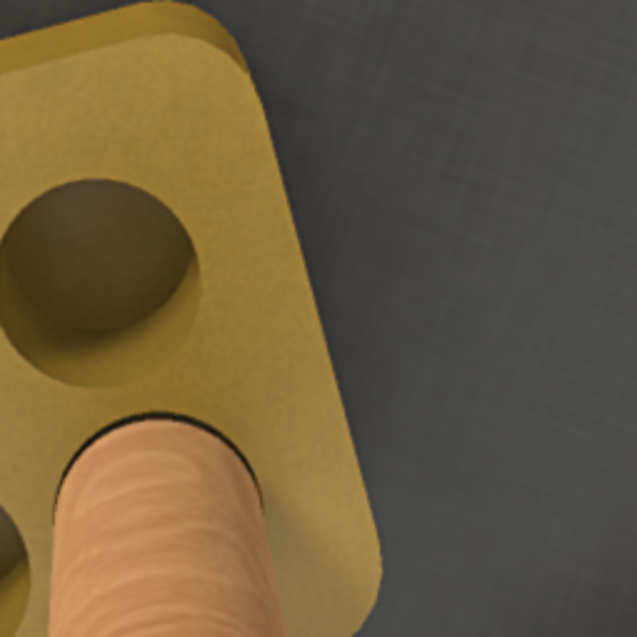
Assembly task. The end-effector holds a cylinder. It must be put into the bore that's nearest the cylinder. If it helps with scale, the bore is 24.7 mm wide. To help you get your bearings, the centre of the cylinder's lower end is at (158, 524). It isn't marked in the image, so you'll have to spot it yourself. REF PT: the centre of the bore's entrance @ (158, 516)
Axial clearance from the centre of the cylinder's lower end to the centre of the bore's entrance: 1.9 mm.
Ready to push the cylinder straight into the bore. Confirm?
Yes. It's lined up and straight, so push it straight in.
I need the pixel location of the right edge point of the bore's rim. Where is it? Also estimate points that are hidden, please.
(263, 511)
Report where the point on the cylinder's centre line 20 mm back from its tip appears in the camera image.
(166, 622)
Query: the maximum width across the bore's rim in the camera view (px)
210 px
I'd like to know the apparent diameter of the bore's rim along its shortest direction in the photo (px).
208 px
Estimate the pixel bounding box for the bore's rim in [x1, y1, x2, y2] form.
[54, 412, 262, 620]
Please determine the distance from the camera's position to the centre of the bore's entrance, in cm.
20.4 cm
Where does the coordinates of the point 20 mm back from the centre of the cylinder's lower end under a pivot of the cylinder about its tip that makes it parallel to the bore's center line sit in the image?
(163, 622)
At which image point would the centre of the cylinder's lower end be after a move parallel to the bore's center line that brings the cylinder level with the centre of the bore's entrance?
(158, 516)
